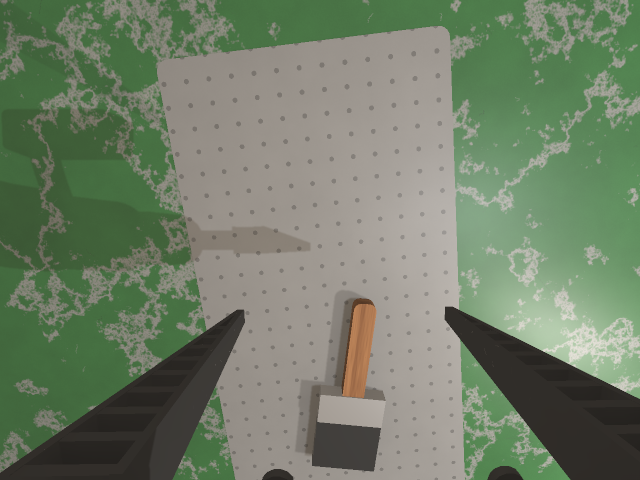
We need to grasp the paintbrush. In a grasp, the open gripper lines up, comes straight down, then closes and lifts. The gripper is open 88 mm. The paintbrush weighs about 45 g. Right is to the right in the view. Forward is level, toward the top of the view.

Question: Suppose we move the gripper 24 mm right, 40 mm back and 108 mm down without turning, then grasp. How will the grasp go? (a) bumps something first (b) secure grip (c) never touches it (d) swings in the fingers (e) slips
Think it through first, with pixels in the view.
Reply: Open fingertips: [308, 306] and [417, 304]
Their height above the table: 6 mm
Way in: clear.
The fingers overlap it by 6 mm from their tips.
Width at the pads: 17 mm
Once gripped, the pads press on it about 5° from head-on.
Weight: about 45 g
Center of mass: [351, 402], 88 mm horizontally from the middle of where it's gripped
The pads can hold that.
Answer: b

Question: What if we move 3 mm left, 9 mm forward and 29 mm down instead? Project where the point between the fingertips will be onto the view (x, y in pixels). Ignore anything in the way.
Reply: [335, 275]

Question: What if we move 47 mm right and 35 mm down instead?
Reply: [425, 287]
